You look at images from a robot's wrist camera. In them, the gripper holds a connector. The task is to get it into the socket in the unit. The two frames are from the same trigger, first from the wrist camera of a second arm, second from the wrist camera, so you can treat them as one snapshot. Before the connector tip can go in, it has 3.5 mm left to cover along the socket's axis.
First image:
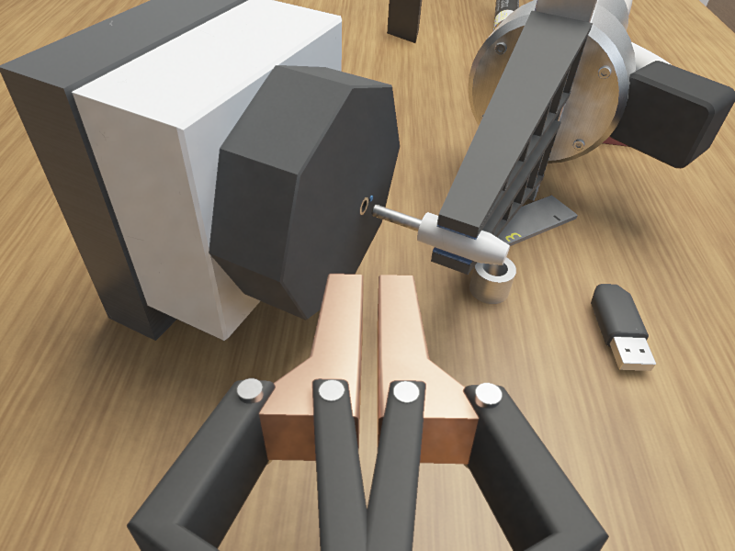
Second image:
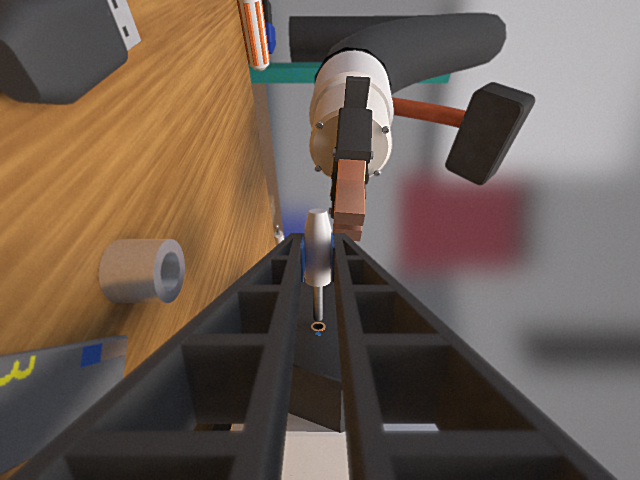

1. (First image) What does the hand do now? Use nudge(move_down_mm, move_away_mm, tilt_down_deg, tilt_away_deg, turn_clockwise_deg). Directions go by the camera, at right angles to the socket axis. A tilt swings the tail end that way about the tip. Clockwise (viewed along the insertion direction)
nudge(-0.1, 0.0, 0, 0, 0)
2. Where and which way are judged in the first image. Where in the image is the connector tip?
(373, 209)
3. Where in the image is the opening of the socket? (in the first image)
(364, 206)
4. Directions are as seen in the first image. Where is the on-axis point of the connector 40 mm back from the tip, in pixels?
(487, 249)
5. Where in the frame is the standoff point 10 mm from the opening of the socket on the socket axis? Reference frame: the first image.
(391, 215)
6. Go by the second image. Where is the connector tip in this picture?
(318, 319)
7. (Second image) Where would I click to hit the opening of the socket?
(318, 326)
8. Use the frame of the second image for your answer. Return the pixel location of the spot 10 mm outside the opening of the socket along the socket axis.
(318, 305)
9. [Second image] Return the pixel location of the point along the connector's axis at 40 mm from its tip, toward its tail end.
(317, 226)
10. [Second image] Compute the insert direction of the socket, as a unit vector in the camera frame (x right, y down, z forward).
[0.00, 0.93, 0.36]
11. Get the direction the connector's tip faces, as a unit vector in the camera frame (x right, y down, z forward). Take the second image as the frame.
[0.00, 0.93, 0.36]
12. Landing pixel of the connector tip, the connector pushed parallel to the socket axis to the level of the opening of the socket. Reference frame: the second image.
(318, 326)
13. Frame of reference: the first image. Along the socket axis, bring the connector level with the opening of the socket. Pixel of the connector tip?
(364, 206)
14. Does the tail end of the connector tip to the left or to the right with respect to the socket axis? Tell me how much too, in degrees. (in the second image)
0°
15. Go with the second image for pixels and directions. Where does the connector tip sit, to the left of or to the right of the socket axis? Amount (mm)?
left, 0.1 mm
